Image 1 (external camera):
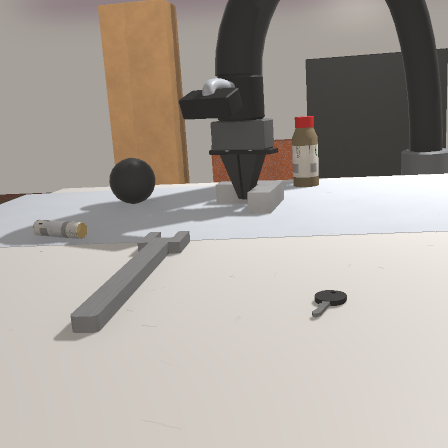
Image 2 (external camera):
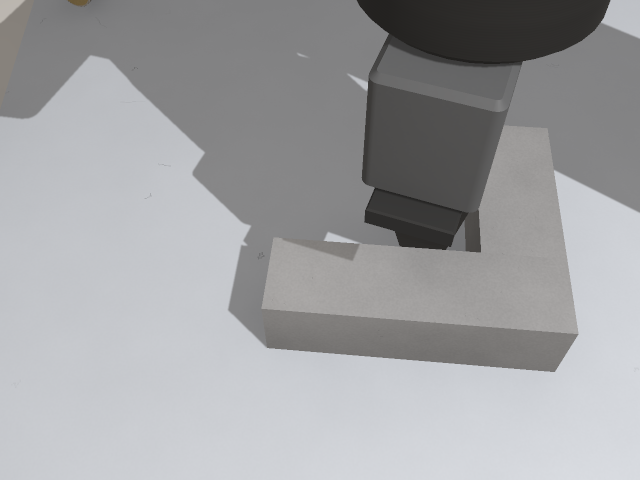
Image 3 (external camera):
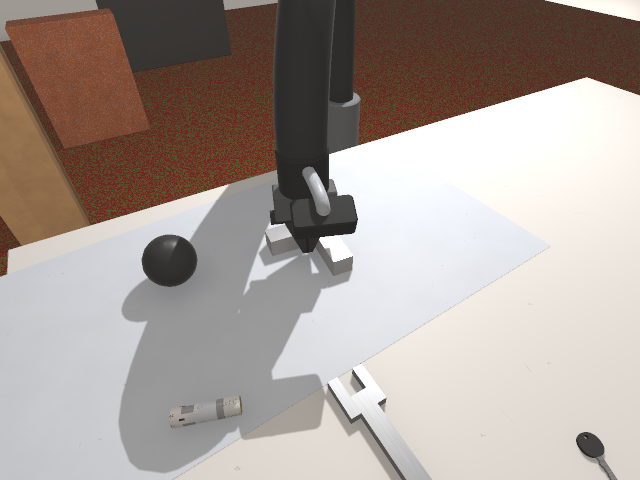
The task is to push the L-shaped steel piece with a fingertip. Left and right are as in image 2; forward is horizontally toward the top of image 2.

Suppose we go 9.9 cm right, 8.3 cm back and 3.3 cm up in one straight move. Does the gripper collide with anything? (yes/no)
yes
